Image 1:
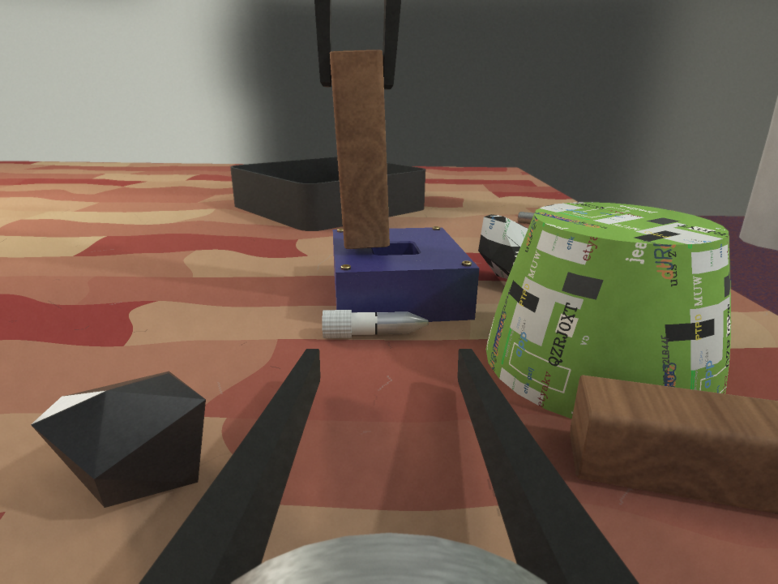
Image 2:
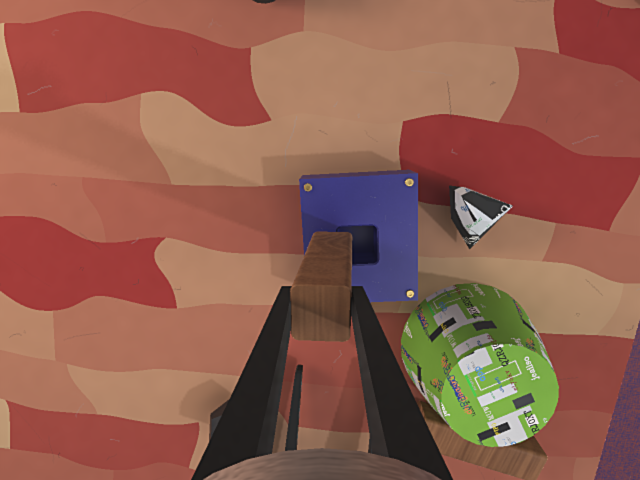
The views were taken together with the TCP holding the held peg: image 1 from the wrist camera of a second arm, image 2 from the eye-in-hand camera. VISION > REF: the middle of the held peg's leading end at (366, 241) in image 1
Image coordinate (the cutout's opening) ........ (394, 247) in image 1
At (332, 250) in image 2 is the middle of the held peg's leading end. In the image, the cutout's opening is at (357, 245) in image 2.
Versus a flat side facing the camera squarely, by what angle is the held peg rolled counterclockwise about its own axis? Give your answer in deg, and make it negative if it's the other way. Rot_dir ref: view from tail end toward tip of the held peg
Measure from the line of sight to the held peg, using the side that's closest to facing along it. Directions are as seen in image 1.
1
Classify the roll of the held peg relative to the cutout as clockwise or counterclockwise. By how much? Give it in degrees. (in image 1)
Clockwise, 3°
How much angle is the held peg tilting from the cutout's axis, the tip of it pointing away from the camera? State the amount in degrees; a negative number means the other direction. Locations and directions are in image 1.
1
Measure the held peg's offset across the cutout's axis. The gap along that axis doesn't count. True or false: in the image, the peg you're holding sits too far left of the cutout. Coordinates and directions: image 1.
True
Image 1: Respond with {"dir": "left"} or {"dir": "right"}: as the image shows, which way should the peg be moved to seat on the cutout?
{"dir": "right"}
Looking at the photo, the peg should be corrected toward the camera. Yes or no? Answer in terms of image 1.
No
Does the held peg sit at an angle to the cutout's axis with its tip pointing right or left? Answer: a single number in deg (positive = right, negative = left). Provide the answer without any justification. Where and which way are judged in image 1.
3
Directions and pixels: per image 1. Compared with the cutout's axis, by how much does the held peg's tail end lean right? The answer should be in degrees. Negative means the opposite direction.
-3
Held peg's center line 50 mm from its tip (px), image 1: (361, 154)
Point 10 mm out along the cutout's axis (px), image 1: (395, 231)
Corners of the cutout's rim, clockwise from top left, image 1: (370, 242), (412, 241), (420, 253), (375, 255)
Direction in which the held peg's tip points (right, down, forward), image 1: [0.04, 0.92, 0.39]
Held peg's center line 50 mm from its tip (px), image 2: (327, 275)
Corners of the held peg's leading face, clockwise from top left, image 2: (313, 232), (351, 232), (350, 269), (313, 268)
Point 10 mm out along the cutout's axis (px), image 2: (358, 249)
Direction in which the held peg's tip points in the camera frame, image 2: [0.07, -0.24, 0.97]
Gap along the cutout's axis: 4.6 mm
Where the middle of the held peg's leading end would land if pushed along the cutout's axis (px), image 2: (332, 249)
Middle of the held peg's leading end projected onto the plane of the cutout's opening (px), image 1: (366, 249)
